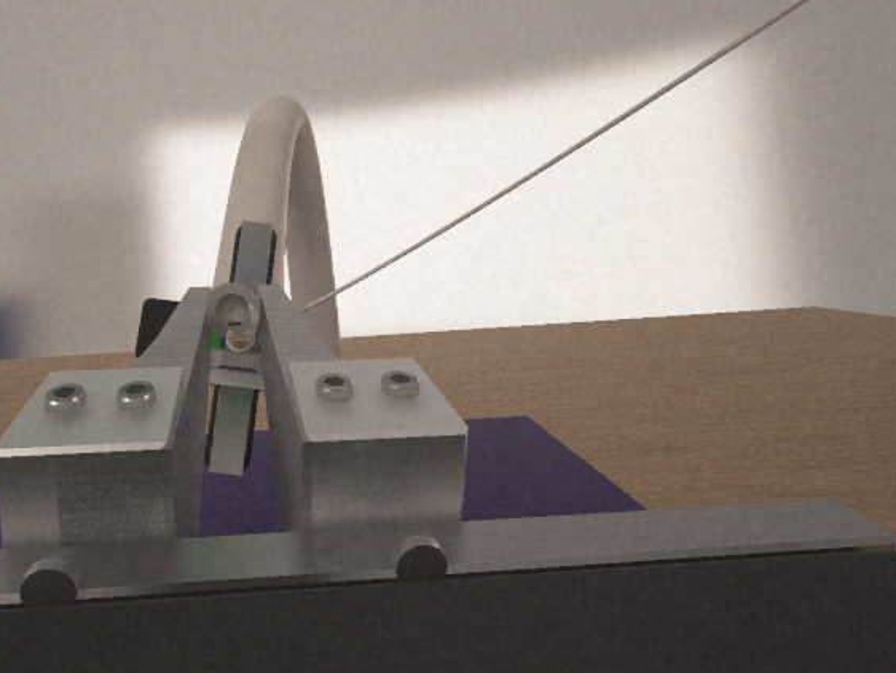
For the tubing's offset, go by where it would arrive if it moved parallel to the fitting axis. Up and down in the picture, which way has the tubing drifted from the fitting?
Up
